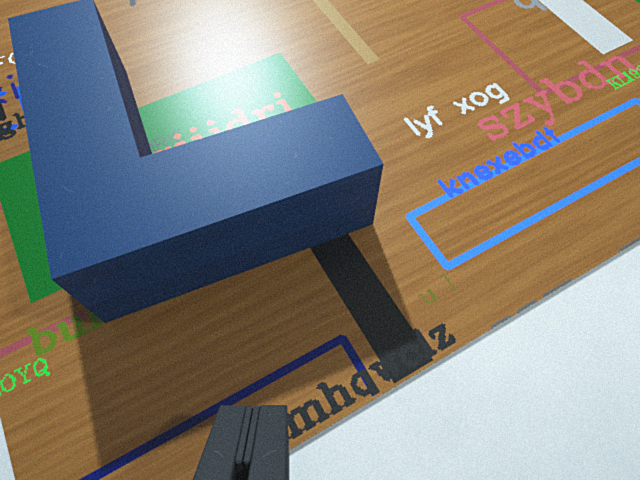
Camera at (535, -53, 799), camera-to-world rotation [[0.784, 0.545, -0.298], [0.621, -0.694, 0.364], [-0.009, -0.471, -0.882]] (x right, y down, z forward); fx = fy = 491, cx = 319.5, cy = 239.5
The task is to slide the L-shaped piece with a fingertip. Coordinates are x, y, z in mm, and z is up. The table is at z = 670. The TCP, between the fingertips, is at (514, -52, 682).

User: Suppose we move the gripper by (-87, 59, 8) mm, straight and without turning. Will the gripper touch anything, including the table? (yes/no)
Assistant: yes
